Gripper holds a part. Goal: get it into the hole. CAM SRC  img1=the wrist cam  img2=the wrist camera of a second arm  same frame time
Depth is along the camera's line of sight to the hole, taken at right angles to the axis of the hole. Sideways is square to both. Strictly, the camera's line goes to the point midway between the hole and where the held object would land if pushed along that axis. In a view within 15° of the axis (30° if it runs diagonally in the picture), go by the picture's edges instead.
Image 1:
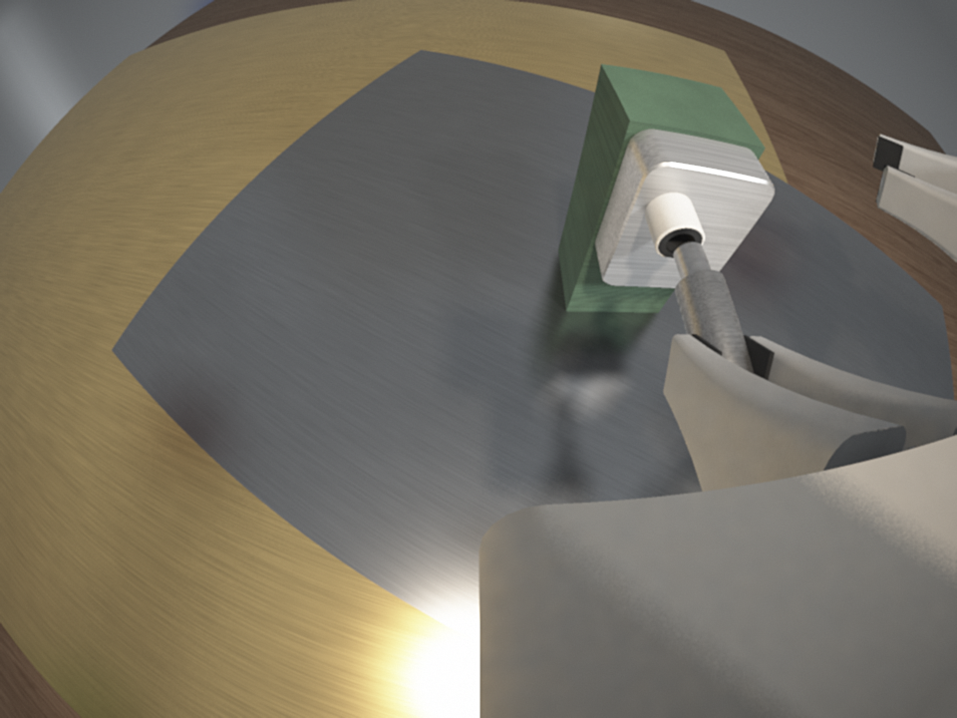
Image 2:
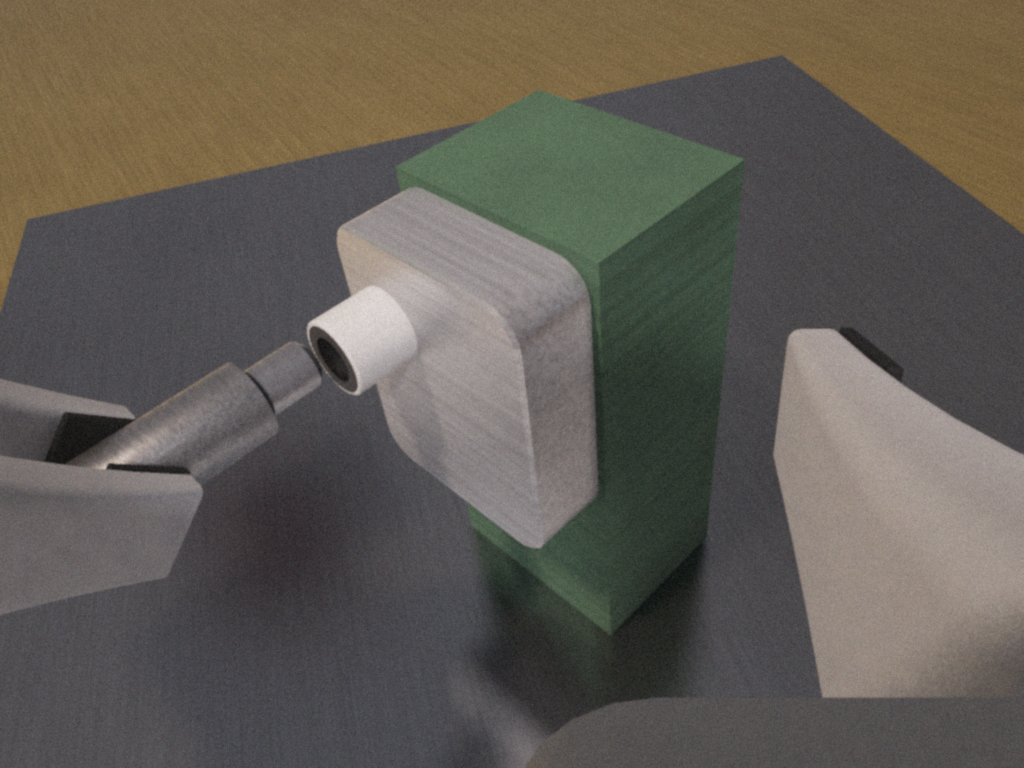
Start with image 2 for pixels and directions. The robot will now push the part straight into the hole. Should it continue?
Not yet. Shift the part 2.4 mm down in the image and 1.8 mm away from the camera. Then push it straight in.
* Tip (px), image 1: (687, 248)
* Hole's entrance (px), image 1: (680, 243)
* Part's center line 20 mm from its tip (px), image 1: (705, 302)
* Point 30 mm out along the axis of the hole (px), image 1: (704, 323)
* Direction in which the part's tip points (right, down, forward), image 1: [-0.03, -0.91, 0.41]
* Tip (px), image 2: (310, 359)
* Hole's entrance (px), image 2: (333, 359)
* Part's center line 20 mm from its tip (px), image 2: (225, 416)
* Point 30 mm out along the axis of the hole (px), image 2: (204, 442)
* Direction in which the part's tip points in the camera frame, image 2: [0.69, -0.54, 0.47]
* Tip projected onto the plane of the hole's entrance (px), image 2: (329, 348)
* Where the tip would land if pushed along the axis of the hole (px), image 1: (683, 237)
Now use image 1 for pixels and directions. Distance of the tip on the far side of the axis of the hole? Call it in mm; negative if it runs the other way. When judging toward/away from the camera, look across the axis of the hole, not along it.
-2.5
